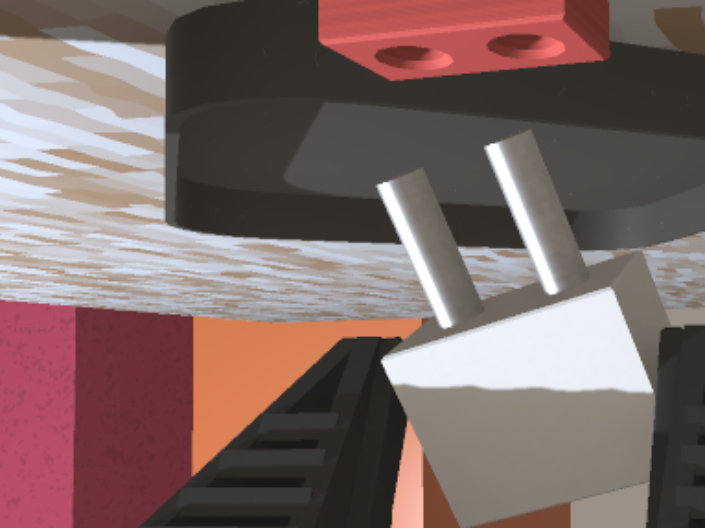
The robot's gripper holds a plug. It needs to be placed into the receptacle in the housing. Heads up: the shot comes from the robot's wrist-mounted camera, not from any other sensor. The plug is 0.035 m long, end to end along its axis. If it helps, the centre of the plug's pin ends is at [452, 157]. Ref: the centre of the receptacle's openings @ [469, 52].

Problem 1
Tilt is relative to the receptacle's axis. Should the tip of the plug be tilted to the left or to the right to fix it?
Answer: The tip should be tilted to the right.
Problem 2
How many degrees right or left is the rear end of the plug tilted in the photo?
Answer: 22° right.
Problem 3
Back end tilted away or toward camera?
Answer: away
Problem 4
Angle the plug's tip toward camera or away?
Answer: away
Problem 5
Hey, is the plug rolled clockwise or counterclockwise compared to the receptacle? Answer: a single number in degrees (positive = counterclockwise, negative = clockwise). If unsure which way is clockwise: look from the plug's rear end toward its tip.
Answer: 0
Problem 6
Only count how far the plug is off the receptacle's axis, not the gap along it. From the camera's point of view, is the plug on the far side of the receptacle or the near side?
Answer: The near side
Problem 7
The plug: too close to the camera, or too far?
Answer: Too close
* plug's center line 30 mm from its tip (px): [568, 427]
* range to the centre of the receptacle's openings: 10.5 cm
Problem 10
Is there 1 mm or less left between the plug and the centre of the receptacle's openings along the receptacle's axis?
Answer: no
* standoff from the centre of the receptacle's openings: 10.8 mm
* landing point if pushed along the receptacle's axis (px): [451, 48]
